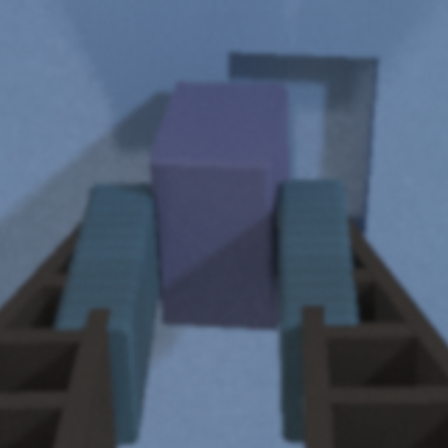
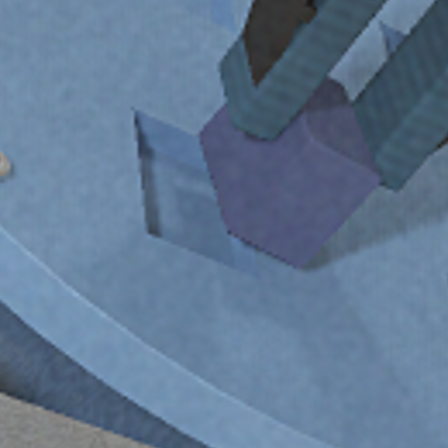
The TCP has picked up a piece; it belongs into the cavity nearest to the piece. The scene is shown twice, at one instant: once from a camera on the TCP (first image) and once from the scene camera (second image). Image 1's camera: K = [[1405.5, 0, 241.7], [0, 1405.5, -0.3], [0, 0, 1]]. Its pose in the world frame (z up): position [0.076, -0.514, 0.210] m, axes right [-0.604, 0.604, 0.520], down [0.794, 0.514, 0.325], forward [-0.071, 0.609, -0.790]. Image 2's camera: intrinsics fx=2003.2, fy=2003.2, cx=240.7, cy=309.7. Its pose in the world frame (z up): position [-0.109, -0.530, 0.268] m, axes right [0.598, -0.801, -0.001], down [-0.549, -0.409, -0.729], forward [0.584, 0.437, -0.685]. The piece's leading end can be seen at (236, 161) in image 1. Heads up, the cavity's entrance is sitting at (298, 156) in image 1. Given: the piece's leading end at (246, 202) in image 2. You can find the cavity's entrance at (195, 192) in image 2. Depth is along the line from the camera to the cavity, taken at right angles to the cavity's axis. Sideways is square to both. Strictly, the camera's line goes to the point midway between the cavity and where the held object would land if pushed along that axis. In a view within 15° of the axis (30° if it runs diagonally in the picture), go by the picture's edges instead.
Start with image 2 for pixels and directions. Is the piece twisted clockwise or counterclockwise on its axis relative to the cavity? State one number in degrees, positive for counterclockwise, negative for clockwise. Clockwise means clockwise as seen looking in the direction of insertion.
+4
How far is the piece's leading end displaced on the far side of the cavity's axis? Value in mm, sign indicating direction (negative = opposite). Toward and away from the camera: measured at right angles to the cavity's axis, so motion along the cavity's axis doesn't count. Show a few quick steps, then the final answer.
Image 2: leading end at (246, 202), cavity at (195, 192)
Image 1: leading end at (236, 161), cavity at (298, 156)
Let g be the gap along the axis, d the offset away from image 2's camera, and s the offset to the right in image 2
s ≈ 7.2 mm
In image 2 it looks 3.5 mm out along the axis: 0.86 g + 0.51 d - 0.01 s = 3.5
In image 1 it looks -8.3 mm across the axis (right is positive): -0.54 d - 0.84 s = -8.3
Solving: g = 1.7 mm, d = 4.2 mm
=> +4.2
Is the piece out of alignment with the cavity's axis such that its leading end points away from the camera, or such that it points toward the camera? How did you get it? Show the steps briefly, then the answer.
Leading end at (246, 202)
20 mm back along its center line: (328, 110)
If it were straight, that would be at (318, 110)
The difference has a component of 6.9 px away from the camera
At about 3.02 px/mm, that's 6.9 / 3.02 = 2.3 mm
Its rear end leans asin(2.3 / 20) = 7° that way, so its leading end points toward the camera
=> Toward
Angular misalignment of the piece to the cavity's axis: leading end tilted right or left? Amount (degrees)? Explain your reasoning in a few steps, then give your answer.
Leading end at (246, 202)
20 mm back along its center line: (328, 110)
If it were straight, that would be at (318, 110)
The difference has a component of 8.0 px right
At about 6.73 px/mm, that's 8.0 / 6.73 = 1.2 mm
Its rear end leans asin(1.2 / 20) = 3° that way, so its leading end points left
=> Left, 3 degrees
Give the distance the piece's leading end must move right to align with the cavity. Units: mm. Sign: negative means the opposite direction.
-7.2
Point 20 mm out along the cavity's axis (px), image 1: (300, 233)
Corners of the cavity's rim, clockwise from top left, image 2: (133, 108), (239, 154), (260, 279), (146, 233)
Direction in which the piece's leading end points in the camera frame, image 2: [-0.61, 0.66, 0.43]
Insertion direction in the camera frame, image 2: [-0.53, 0.65, 0.54]
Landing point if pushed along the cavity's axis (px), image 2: (240, 209)
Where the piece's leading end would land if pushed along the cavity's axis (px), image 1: (236, 156)
